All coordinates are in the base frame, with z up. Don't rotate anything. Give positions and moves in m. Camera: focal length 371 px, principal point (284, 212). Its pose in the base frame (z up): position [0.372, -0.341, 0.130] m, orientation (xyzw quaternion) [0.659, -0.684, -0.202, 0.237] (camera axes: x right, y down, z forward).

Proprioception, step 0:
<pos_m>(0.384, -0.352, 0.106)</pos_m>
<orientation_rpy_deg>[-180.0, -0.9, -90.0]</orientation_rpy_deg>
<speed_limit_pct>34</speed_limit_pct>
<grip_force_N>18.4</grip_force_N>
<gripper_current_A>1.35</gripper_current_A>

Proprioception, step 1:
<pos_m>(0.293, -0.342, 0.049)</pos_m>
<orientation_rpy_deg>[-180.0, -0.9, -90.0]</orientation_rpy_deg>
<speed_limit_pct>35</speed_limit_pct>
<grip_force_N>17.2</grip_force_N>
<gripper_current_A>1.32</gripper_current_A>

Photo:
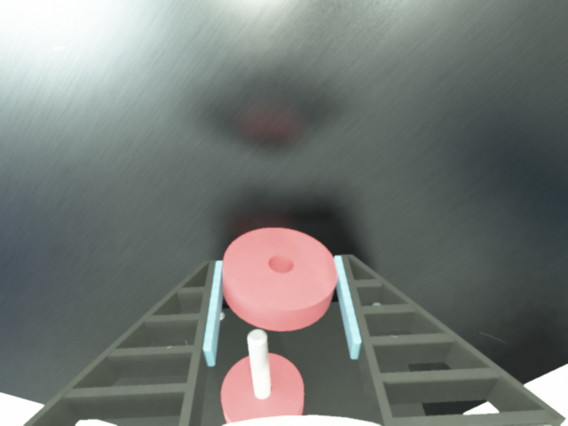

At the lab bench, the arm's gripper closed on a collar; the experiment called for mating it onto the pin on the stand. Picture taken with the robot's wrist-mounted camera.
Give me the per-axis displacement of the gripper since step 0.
(-0.091, 0.010, -0.057)
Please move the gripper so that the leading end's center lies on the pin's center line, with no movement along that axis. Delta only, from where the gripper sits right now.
(0.000, 0.008, -0.001)
